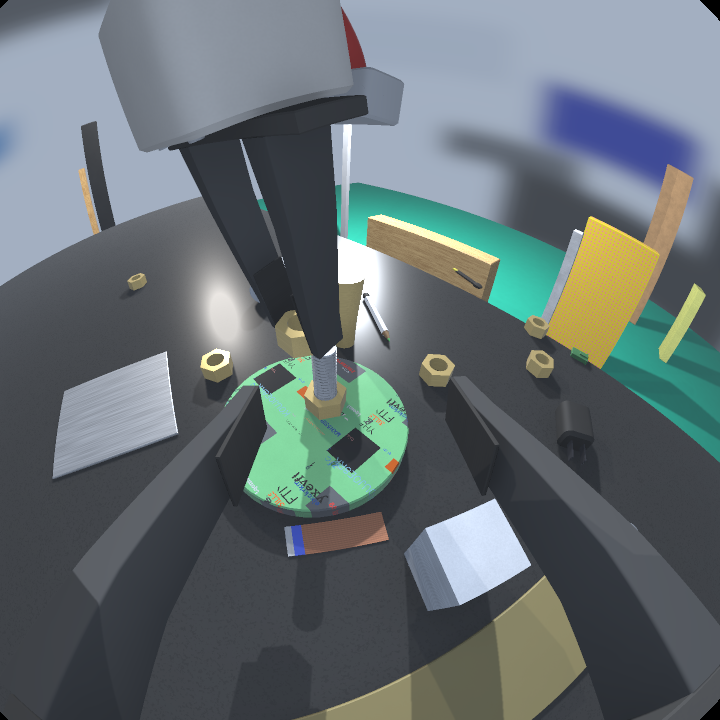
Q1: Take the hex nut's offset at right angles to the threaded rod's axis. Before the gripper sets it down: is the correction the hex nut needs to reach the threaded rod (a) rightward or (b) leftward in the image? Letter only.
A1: a
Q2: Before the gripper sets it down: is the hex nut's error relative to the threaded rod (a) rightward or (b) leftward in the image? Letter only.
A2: b
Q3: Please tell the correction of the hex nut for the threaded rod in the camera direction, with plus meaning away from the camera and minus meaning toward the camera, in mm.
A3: +6 mm
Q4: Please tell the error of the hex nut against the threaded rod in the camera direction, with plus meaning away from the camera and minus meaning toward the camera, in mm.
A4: -6 mm
